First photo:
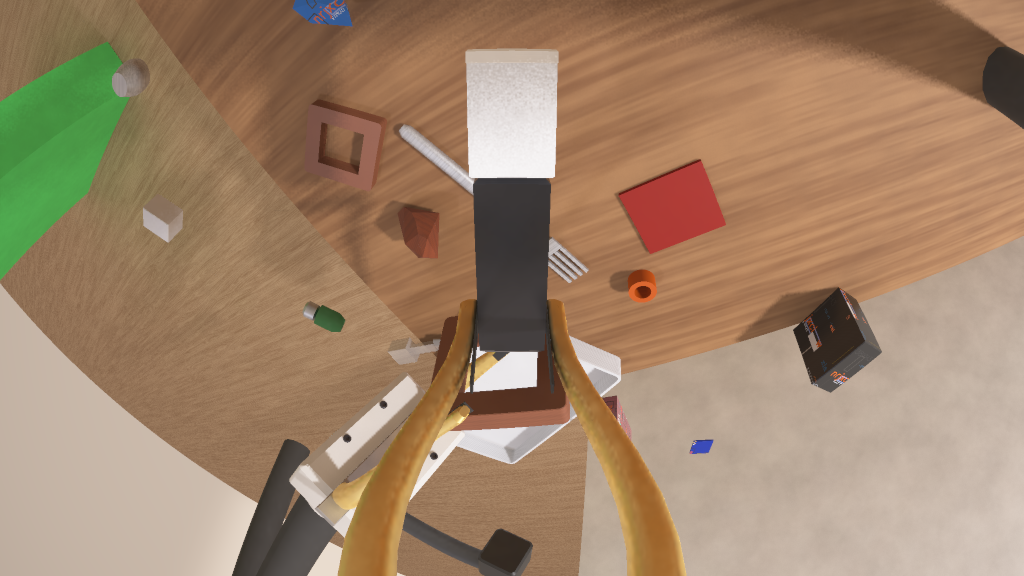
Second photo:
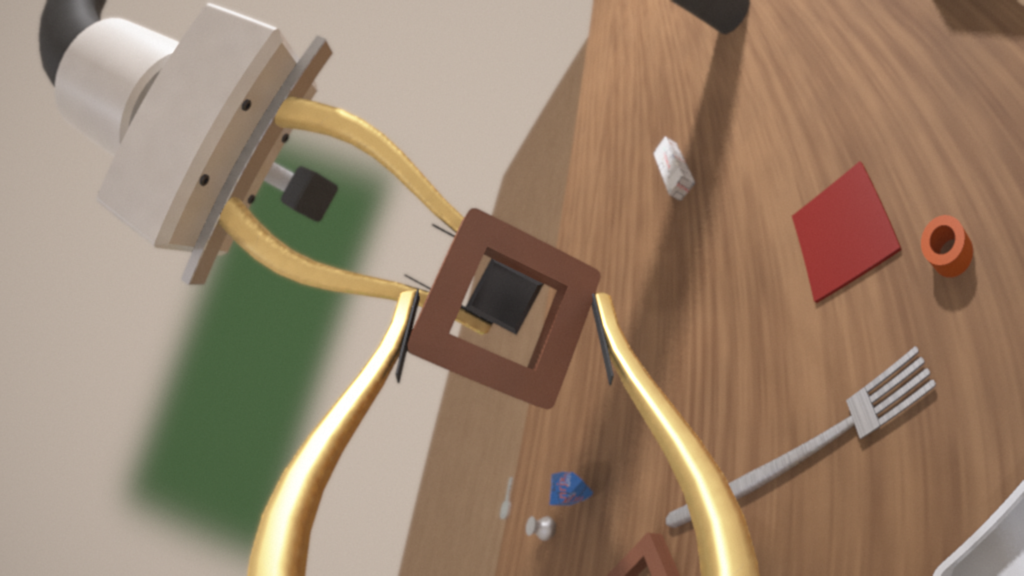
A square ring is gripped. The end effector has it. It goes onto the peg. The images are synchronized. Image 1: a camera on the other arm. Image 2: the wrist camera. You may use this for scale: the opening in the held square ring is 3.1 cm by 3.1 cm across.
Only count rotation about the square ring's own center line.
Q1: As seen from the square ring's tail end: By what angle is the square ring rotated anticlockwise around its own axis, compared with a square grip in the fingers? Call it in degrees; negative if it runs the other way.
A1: -22
